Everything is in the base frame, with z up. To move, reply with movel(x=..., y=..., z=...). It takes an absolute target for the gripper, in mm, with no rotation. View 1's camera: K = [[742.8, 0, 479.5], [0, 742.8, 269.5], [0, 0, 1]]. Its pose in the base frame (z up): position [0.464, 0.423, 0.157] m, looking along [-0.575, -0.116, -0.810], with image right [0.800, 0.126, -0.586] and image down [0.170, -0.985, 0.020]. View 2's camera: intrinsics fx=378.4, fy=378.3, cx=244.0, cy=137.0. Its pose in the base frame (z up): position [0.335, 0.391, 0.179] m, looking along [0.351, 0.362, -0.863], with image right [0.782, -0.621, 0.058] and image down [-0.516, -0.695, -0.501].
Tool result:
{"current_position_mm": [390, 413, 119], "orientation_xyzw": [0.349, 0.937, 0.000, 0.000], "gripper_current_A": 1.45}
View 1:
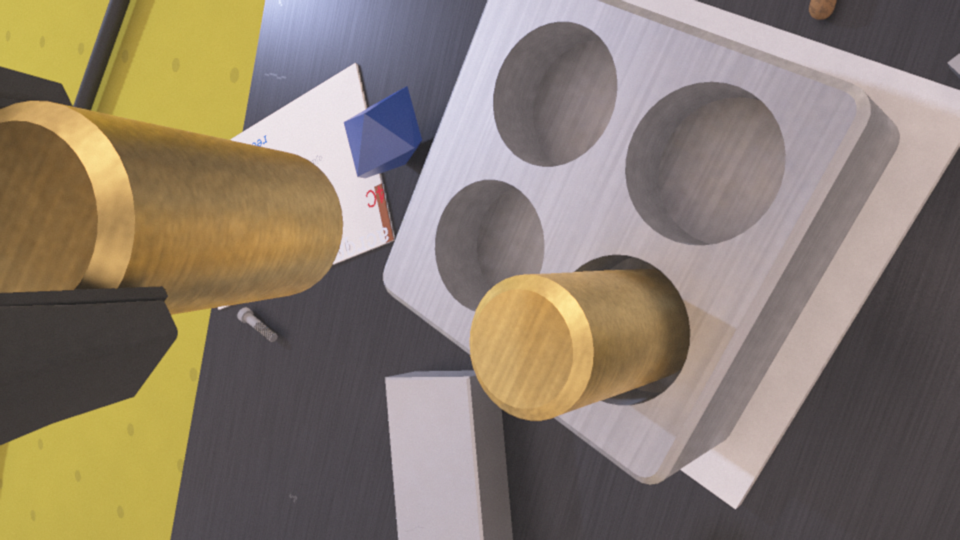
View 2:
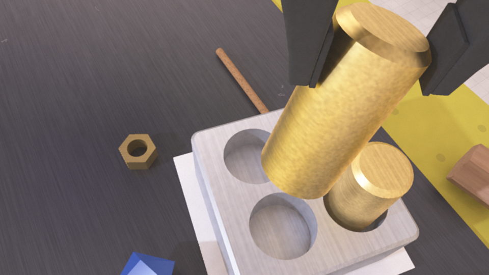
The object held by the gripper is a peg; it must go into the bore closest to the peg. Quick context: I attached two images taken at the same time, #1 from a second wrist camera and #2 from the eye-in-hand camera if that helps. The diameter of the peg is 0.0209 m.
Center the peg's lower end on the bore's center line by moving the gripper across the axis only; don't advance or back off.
movel(x=393, y=410, z=119)
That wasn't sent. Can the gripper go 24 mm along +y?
movel(x=390, y=437, z=119)
